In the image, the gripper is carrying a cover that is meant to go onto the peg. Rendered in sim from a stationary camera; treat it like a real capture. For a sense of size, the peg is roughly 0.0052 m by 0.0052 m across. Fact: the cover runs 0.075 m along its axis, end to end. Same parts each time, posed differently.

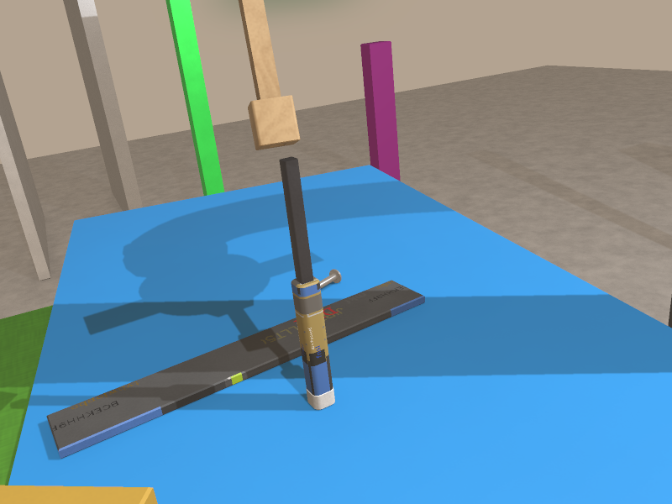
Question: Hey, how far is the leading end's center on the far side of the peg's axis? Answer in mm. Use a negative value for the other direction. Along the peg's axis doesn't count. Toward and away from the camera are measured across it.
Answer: -1.3
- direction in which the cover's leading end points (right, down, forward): [0.17, 0.98, 0.10]
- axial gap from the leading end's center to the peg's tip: 5.6 mm

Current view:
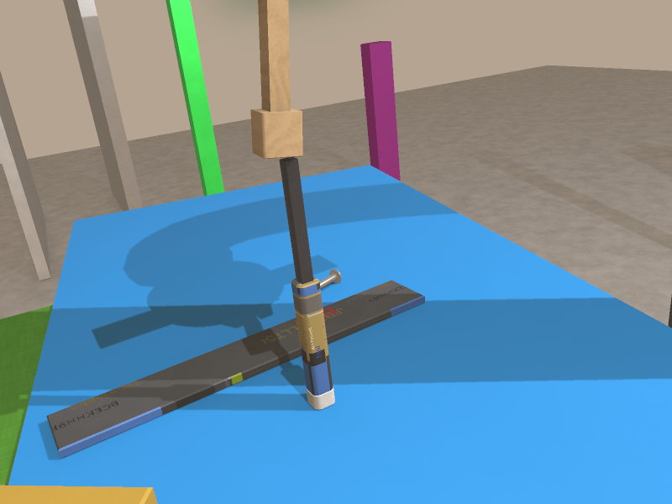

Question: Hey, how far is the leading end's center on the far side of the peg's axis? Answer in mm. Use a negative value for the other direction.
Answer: -2.1
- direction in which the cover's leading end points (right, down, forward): [0.00, 0.95, 0.32]
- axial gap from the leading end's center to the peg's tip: 2.5 mm
